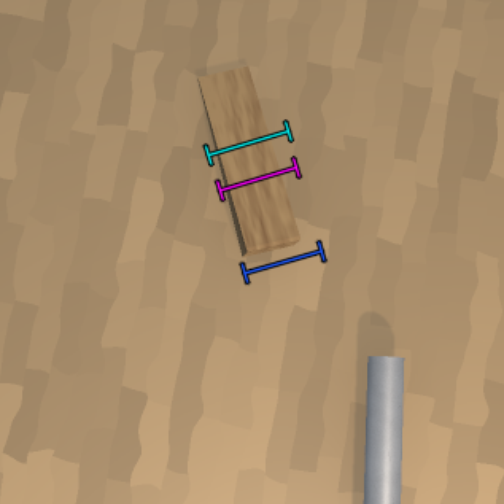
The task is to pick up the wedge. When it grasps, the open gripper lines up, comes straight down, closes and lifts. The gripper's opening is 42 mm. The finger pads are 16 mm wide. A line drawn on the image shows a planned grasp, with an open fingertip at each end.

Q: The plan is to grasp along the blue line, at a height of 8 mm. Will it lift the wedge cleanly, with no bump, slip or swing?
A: No
